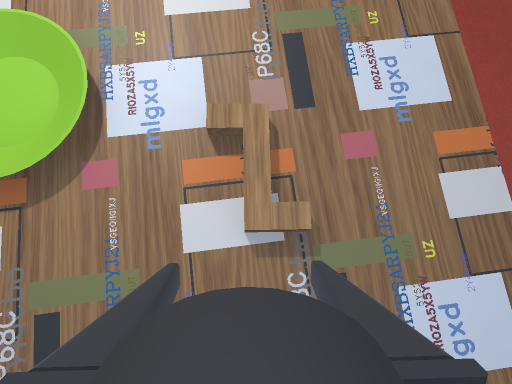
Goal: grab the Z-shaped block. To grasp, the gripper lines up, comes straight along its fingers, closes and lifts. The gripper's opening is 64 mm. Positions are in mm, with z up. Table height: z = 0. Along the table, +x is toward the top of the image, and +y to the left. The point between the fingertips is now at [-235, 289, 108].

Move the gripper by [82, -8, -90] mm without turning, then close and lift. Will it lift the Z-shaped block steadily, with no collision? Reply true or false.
true
